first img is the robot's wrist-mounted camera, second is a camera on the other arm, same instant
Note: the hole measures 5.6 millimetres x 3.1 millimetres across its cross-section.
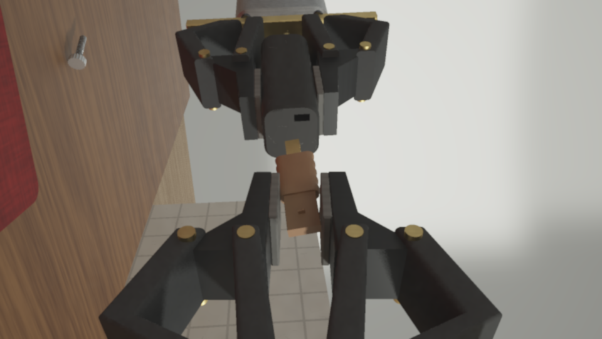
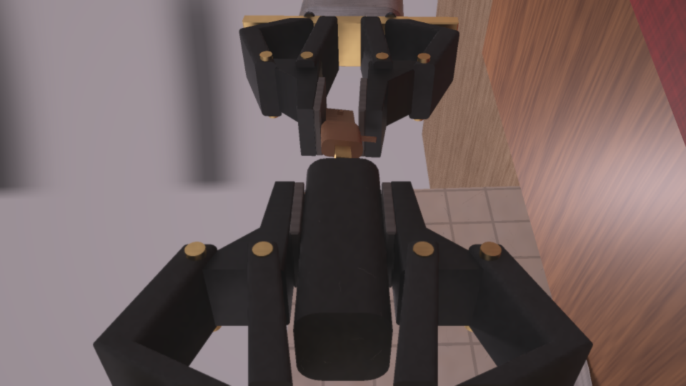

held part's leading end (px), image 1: (292, 142)
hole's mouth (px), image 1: (301, 117)
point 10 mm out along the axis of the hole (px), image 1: (304, 134)
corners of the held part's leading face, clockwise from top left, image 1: (284, 141), (298, 138), (299, 143), (285, 145)
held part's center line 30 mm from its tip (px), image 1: (302, 213)
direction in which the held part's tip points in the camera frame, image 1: [-0.11, -0.76, 0.64]
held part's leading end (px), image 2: (343, 160)
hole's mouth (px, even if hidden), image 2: (329, 171)
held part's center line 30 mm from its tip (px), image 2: (339, 121)
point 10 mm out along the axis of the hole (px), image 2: (329, 151)
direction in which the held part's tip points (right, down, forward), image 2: [0.04, 0.51, -0.86]
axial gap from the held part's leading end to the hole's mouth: 9.6 mm
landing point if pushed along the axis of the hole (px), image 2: (343, 179)
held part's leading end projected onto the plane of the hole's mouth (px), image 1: (290, 125)
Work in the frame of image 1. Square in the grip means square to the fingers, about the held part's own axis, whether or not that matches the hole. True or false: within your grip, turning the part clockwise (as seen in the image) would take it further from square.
False
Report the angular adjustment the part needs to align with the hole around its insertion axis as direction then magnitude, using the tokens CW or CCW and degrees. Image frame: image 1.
CW 7
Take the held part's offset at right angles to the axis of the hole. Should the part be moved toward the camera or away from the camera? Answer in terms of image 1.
toward the camera
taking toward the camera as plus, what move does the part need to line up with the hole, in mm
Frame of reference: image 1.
+2.9 mm
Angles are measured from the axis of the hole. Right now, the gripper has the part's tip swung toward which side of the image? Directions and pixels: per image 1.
Left
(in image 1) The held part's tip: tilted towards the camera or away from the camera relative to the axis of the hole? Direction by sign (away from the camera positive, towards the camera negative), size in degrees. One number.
-8
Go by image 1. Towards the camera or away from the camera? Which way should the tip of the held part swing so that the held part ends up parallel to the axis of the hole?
away
